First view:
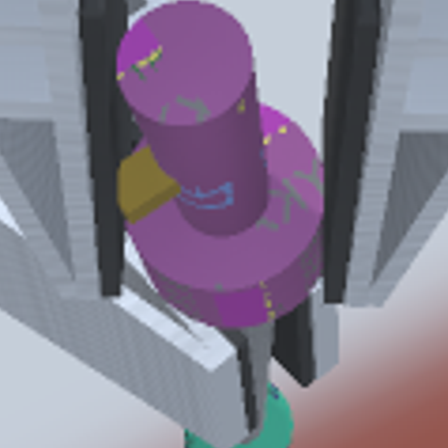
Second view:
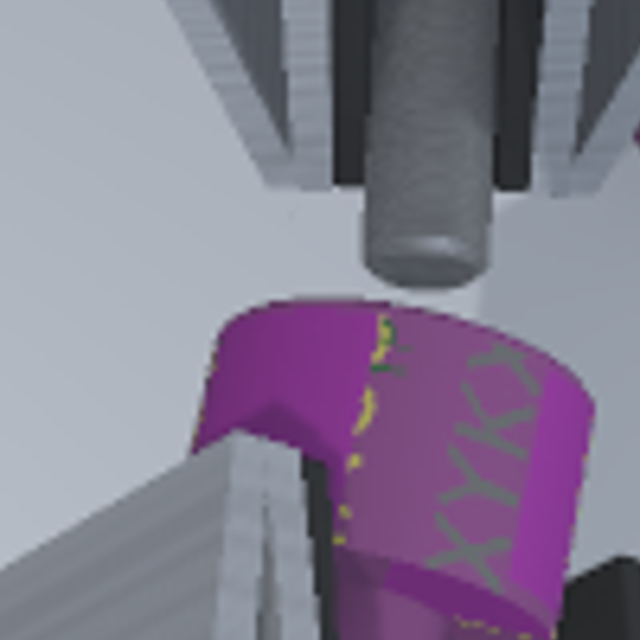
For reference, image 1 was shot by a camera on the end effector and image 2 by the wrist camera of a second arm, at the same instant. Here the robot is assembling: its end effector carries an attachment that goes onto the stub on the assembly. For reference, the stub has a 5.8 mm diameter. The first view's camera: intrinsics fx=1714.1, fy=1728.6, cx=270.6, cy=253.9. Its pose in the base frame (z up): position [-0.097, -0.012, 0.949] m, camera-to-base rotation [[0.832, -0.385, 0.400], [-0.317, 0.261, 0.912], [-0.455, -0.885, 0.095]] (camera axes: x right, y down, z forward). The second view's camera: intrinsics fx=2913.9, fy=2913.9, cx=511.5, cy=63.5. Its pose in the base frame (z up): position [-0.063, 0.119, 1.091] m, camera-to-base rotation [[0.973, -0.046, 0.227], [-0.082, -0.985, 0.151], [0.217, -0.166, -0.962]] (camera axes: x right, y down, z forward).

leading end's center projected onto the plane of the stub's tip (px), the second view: (412, 262)
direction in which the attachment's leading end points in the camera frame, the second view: [0.18, -0.88, 0.44]
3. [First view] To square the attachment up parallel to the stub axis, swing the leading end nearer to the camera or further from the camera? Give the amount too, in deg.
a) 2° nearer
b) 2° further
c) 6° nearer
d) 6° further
c
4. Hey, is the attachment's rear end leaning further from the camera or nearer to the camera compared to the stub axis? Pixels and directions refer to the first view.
nearer
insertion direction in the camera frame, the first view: [-0.04, 0.42, 0.91]
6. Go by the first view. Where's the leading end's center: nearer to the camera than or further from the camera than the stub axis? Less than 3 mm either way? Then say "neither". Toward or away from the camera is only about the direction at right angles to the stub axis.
neither
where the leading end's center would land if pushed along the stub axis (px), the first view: (235, 262)
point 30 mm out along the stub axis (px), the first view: (257, 98)
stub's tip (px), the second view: (424, 271)
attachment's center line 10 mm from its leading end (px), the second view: (359, 595)
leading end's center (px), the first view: (236, 237)
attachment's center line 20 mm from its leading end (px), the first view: (209, 147)
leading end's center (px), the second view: (406, 374)
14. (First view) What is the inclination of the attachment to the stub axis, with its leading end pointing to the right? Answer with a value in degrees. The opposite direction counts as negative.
7
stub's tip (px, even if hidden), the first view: (247, 266)
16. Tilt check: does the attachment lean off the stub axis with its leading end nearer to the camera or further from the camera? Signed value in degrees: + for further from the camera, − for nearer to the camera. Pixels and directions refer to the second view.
0
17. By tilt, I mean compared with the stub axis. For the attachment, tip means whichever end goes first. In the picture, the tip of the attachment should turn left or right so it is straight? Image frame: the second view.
left
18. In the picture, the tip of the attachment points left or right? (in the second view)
right
